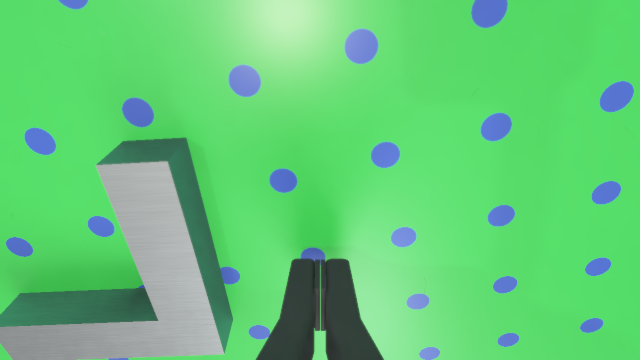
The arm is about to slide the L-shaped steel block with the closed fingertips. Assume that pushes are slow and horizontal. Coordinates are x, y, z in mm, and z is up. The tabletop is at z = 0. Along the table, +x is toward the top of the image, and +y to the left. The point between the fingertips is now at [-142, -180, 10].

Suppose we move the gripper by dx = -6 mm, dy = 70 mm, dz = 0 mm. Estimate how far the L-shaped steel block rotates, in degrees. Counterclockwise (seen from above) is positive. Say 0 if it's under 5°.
0

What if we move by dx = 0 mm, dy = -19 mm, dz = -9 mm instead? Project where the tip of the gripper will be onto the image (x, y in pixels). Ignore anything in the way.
[369, 262]
